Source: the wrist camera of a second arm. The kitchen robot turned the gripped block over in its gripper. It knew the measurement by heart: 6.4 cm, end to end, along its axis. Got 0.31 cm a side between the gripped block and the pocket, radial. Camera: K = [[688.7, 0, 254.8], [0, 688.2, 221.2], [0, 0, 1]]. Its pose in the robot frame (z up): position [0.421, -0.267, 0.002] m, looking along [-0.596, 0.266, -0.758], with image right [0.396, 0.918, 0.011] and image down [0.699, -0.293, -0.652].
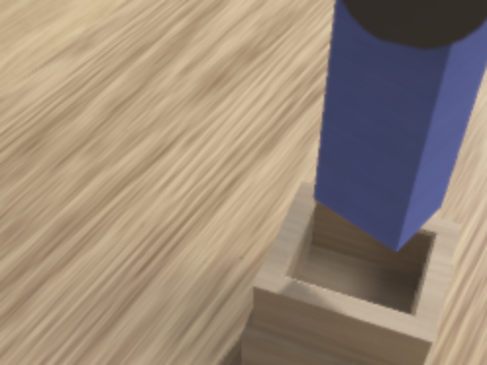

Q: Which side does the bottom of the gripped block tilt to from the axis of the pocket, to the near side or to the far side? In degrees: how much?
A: 0°
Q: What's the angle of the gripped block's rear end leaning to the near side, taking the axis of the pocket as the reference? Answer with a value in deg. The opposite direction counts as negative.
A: 0
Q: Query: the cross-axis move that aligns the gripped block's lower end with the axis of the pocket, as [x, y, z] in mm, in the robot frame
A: [2.5, -3.3, 0.0]
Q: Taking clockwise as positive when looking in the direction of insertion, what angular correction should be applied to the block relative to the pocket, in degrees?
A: -22°
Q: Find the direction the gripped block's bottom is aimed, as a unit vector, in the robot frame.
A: [0.00, 0.00, -1.00]
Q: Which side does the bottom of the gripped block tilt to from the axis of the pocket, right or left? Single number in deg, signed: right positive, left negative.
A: 0
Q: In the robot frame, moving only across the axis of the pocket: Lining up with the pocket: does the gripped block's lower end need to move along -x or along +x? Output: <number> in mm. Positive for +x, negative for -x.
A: 3
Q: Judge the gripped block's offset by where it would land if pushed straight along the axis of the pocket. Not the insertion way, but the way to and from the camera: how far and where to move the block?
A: 4 mm closer to the camera
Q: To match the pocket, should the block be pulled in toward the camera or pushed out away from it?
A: Pulled in
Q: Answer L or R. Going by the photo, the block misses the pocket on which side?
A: R
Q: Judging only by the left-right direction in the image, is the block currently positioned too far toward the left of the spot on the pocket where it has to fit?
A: No
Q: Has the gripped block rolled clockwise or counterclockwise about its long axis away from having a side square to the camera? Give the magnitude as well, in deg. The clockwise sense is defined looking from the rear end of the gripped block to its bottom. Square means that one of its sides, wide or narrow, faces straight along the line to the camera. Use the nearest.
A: clockwise, 27°
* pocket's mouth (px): (361, 253)
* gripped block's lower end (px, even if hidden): (376, 205)
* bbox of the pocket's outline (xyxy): [285, 201, 433, 313]
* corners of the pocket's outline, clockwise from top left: (316, 201), (433, 234), (412, 313), (285, 274)
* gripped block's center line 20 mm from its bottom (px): (392, 132)
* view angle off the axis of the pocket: 39°
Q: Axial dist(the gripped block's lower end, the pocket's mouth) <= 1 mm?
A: no
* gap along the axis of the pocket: 12 mm
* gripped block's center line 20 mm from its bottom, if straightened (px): (392, 132)
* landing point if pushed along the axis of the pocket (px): (368, 240)
